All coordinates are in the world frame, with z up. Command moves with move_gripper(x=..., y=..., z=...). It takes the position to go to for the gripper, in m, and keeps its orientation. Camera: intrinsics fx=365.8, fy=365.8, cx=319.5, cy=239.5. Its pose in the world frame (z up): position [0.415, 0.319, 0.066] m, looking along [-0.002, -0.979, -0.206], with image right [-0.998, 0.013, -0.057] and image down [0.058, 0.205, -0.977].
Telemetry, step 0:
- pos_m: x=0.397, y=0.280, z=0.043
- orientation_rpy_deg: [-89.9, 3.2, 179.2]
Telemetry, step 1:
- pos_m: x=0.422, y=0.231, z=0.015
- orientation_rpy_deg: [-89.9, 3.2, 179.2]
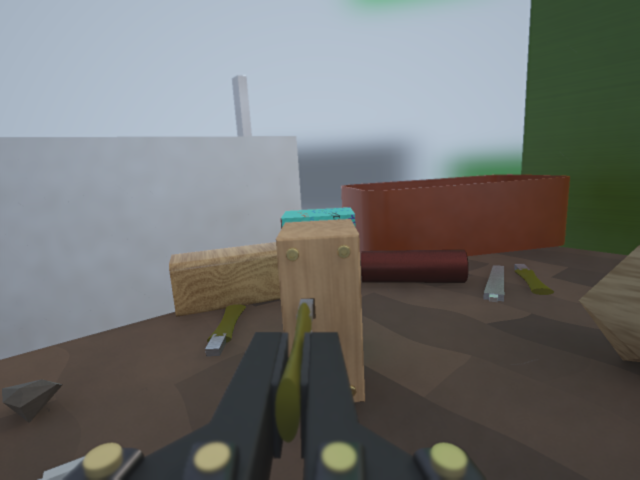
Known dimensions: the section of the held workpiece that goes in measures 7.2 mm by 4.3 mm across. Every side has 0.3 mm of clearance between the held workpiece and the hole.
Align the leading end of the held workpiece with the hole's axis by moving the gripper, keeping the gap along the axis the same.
move_gripper(x=0.422, y=0.231, z=0.015)

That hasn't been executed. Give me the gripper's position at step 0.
x=0.397, y=0.280, z=0.043

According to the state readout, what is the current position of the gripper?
x=0.422, y=0.231, z=0.015
